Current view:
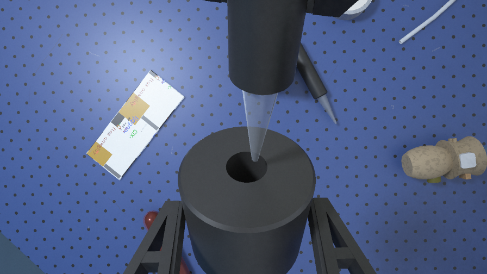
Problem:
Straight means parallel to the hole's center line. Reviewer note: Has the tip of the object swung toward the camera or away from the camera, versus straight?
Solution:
The tip has swung 5.6° away from the camera.
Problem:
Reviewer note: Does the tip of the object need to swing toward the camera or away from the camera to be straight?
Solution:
The tip needs to swing 5.6° toward the camera.
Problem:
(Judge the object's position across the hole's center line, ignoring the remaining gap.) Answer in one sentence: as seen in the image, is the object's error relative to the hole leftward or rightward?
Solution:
Its error is rightward.
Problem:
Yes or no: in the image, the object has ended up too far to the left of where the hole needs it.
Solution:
No
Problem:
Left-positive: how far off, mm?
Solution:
-2.4 mm
